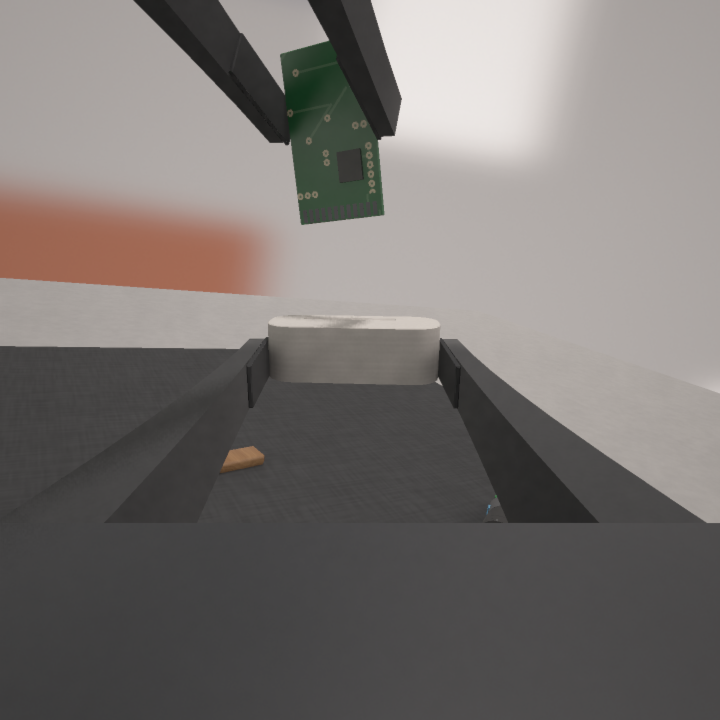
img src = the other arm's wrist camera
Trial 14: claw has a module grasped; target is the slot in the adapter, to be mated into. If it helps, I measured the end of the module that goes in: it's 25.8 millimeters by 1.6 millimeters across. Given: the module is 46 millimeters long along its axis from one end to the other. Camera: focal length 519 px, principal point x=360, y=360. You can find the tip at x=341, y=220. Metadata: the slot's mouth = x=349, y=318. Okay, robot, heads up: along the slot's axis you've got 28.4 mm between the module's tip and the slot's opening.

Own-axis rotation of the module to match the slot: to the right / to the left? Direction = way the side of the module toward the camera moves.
Right
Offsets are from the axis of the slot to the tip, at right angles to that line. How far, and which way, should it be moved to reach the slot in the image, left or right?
2.5 mm right
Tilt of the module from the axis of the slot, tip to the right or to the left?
Right
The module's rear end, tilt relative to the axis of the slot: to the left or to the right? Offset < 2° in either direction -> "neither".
Left
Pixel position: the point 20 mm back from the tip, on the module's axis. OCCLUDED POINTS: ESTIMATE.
x=333, y=146
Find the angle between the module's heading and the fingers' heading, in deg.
62
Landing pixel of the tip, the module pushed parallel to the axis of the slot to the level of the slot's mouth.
x=341, y=318
